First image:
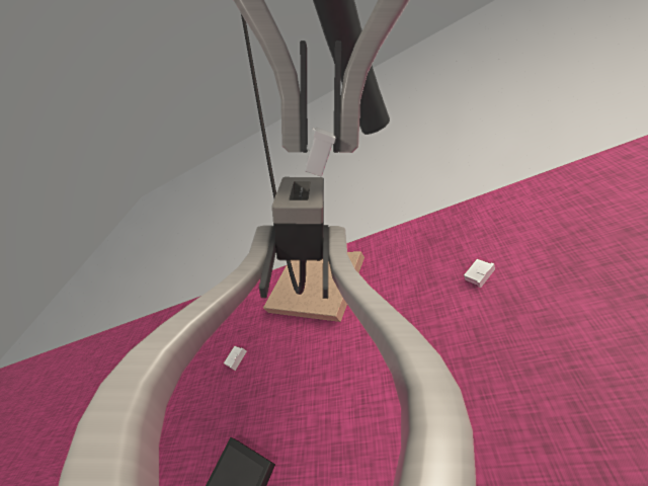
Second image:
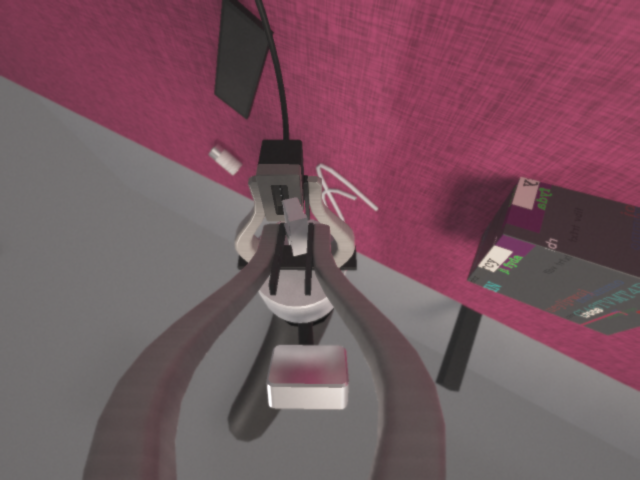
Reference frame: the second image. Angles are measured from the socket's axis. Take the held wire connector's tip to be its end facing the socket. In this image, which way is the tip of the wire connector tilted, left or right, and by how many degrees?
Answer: Left, 17 degrees
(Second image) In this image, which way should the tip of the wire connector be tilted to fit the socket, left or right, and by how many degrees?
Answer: Right, 17 degrees
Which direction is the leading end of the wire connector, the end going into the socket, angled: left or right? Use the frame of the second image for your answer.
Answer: left
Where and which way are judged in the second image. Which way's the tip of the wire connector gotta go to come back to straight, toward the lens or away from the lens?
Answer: Toward
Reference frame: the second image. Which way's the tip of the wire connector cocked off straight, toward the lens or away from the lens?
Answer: Away
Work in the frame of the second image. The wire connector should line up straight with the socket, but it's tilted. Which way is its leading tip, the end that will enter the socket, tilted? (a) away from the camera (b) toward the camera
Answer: a
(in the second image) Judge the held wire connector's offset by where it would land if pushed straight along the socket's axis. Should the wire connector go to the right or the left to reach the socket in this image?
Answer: The left
